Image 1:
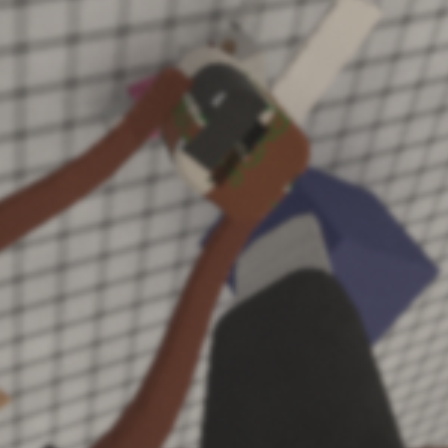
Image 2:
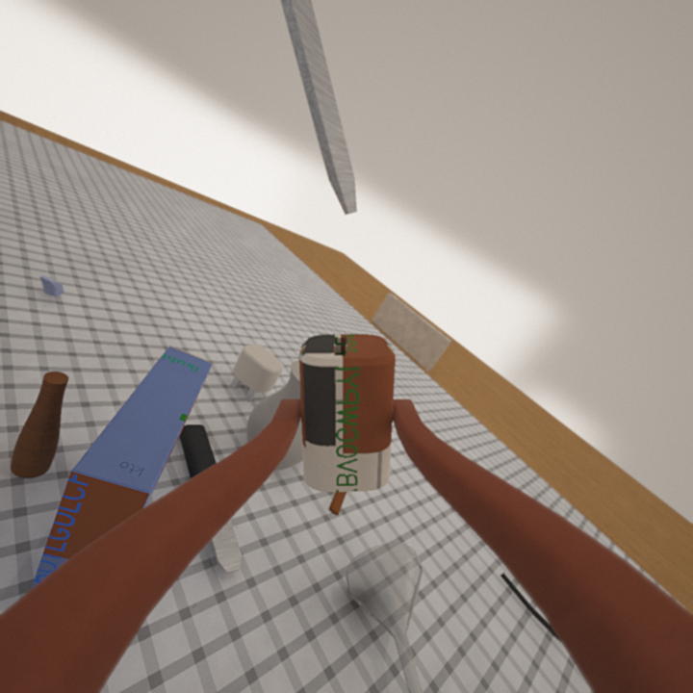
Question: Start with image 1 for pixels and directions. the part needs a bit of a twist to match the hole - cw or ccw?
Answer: ccw
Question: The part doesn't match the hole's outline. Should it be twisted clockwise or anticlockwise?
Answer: anticlockwise
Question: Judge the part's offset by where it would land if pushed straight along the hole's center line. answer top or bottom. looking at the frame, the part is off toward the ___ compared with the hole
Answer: bottom
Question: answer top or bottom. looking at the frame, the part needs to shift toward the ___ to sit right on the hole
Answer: top
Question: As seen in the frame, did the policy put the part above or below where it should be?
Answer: Below
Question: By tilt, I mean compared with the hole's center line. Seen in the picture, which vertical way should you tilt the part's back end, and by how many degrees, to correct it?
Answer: Down, 10°
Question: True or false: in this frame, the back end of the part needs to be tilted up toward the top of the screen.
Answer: False
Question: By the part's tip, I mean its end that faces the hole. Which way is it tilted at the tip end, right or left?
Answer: right
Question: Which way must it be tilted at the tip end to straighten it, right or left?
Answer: left
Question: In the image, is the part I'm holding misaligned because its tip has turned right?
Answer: Yes
